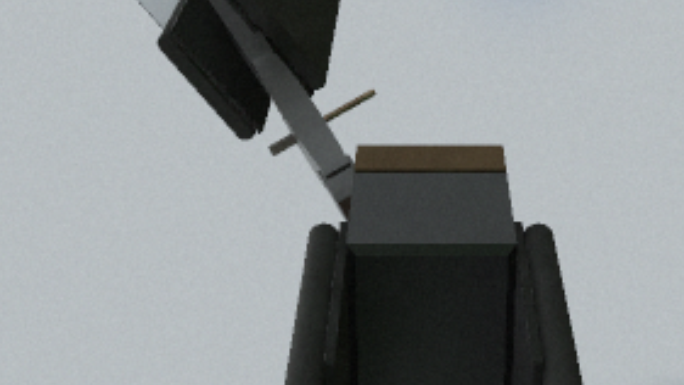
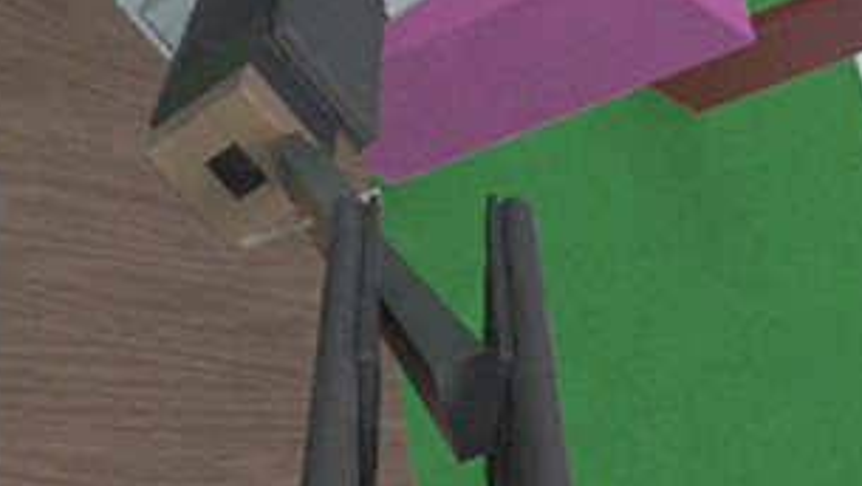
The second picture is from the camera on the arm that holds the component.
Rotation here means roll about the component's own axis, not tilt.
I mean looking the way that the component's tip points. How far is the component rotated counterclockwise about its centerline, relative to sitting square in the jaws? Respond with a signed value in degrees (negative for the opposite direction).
15.0
